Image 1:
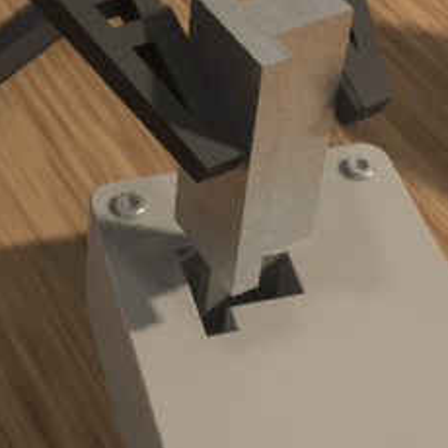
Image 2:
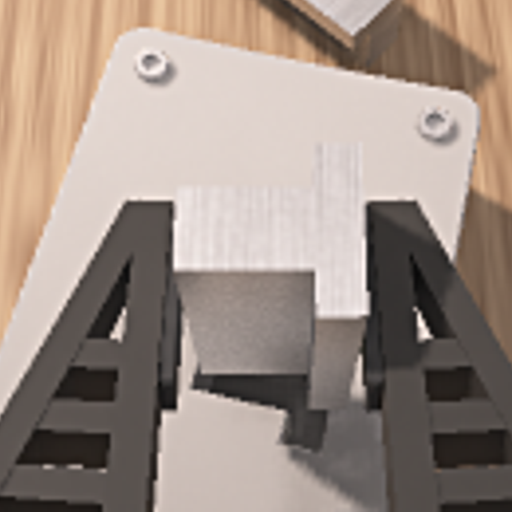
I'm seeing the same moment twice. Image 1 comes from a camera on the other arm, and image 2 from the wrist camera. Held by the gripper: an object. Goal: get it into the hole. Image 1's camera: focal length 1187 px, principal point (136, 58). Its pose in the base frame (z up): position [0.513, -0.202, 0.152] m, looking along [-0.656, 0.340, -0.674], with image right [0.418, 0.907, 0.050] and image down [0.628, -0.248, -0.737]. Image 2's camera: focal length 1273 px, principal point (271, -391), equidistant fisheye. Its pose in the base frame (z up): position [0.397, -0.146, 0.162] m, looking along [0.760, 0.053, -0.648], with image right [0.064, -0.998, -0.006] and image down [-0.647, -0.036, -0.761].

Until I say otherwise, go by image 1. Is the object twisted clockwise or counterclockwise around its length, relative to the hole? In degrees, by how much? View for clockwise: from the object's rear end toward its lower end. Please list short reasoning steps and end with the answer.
Across its lower end, its midline runs from (202, 256) to (296, 218)
Matched to the hole, that would run from (196, 246) to (302, 228)
So it's rolled about 14° counterclockwise
So: Counterclockwise, 14°

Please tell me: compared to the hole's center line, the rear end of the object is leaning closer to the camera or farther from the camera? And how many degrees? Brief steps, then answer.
Lower end at (249, 237)
30 mm back along its center line: (275, 56)
If it were straight, that would be at (281, 64)
The difference has a component of 6.7 px farther from the camera
At about 6.01 px/mm, that's 6.7 / 6.01 = 1.1 mm
Its rear end leans asin(1.1 / 30) = 2° that way, so its lower end points closer to the camera
So: Farther, 2°

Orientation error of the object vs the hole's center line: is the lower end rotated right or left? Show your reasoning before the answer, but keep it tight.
Lower end at (249, 237)
30 mm back along its center line: (275, 56)
If it were straight, that would be at (281, 64)
The difference has a component of 7.2 px left
At about 9.11 px/mm, that's 7.2 / 9.11 = 0.8 mm
Its rear end leans asin(0.8 / 30) = 2° that way, so its lower end points right
So: Right

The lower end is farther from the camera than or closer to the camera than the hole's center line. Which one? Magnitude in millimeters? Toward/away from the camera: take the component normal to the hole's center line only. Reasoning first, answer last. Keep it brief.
Image 1: lower end at (249, 237), hole at (242, 280)
Image 2: lower end at (273, 343), hole at (267, 374)
Let g be the gap along the axis, d the offset away from image 1's camera, and s the offset to the right in image 1
s ≈ -0.1 mm
In image 1 it looks 5.5 mm out along the axis: 0.61 g + 0.79 d = 5.5
In image 2 it looks 3.3 mm out along the axis: 0.26 g - 0.71 d + 0.65 s = 3.3
Solving: g = 10.3 mm, d = -1.0 mm
So: Closer, 1.0 mm

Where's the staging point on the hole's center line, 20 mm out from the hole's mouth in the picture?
(260, 180)

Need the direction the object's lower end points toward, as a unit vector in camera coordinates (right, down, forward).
[-0.03, 0.77, 0.64]

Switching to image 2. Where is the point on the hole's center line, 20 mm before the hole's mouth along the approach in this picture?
(265, 321)

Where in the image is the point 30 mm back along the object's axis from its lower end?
(270, 254)

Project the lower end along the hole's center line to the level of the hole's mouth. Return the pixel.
(274, 369)

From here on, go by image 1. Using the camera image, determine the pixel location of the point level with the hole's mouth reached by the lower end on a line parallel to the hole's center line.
(241, 286)
